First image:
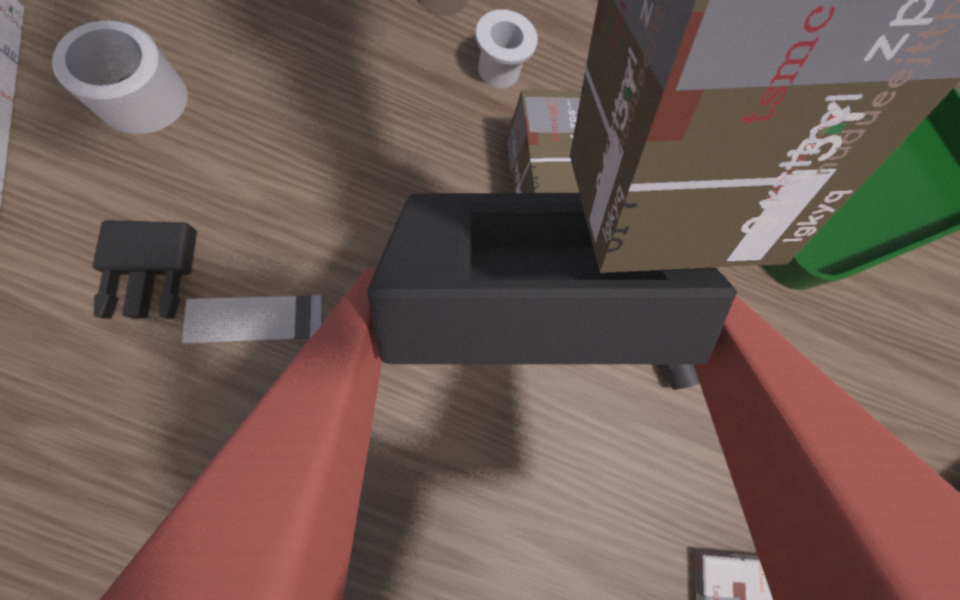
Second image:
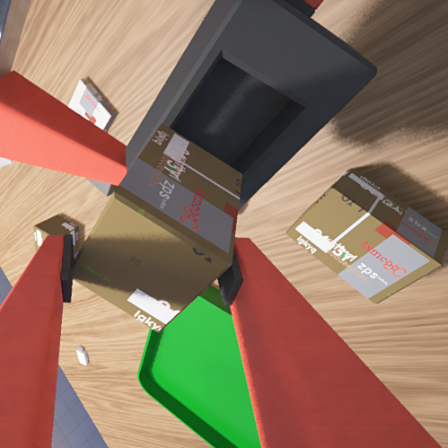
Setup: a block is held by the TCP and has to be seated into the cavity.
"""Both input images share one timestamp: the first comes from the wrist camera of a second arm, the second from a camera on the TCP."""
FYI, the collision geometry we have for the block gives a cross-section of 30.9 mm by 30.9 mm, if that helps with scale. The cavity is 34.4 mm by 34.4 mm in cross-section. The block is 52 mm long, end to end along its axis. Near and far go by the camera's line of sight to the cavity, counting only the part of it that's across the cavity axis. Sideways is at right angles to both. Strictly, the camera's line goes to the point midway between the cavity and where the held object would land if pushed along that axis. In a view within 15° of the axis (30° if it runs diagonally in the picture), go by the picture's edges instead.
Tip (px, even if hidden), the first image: (664, 207)
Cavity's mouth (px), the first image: (547, 234)
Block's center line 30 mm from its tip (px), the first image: (746, 28)
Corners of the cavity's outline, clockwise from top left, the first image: (471, 205), (606, 204), (653, 274), (466, 274)
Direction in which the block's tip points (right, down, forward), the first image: [0.02, 0.57, 0.82]
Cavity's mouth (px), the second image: (228, 133)
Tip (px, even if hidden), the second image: (176, 184)
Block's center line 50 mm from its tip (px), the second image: (140, 267)
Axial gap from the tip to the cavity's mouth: 9.5 mm
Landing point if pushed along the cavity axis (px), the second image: (173, 169)
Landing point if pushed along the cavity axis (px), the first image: (652, 252)
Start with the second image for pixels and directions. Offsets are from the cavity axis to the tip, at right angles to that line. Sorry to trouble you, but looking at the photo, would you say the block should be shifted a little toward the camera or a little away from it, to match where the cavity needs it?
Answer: toward
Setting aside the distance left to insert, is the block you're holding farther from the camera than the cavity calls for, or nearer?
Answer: Farther
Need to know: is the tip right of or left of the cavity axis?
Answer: Left
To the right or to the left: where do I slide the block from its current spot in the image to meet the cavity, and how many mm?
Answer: To the right, 20.9 mm
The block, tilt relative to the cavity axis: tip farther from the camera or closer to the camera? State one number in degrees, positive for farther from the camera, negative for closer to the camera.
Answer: +17
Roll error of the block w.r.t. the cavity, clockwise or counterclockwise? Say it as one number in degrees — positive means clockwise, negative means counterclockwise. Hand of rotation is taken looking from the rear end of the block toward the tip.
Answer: -2
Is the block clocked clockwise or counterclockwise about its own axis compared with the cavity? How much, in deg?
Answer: Counterclockwise, 2°
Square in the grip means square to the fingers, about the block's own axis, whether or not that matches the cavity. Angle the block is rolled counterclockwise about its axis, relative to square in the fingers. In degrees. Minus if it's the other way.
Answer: -25
